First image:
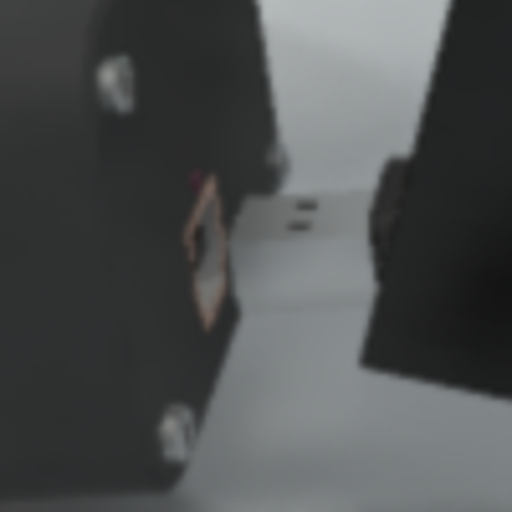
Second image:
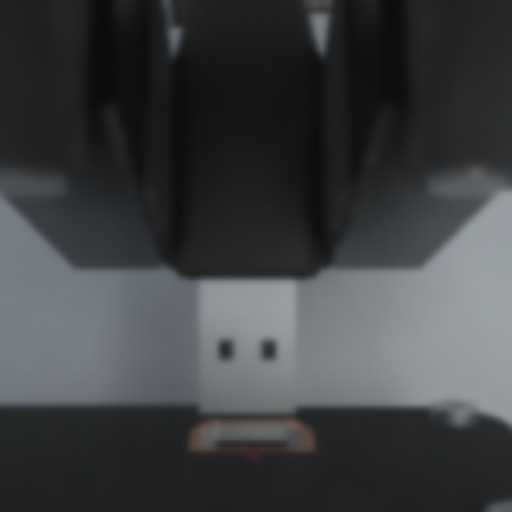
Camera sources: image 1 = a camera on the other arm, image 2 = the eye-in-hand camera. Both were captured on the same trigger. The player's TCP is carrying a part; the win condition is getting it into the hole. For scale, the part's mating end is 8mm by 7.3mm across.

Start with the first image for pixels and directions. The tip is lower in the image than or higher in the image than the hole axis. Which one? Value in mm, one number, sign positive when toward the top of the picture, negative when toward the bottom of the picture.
-0.5
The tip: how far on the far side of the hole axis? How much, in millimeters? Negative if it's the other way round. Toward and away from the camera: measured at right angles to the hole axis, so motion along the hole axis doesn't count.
+0.7
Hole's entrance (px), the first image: (207, 255)
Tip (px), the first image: (240, 259)
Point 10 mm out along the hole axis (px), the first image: (328, 247)
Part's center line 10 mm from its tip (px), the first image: (360, 251)
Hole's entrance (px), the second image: (251, 434)
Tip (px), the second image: (247, 404)
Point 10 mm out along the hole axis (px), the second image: (252, 321)
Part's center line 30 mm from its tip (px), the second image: (247, 59)
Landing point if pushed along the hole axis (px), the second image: (247, 432)
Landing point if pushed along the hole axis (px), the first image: (210, 261)
